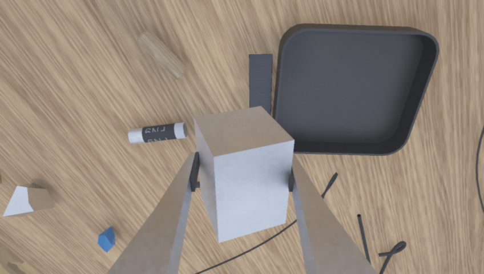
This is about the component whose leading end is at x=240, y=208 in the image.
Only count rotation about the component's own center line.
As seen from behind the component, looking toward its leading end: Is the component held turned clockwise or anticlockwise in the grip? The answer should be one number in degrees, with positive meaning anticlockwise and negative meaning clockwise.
20
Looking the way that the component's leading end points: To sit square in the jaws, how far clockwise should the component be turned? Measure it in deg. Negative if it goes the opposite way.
20
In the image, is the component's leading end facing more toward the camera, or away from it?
Away
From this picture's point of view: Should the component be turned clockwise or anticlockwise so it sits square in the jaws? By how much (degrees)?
Clockwise, 20°
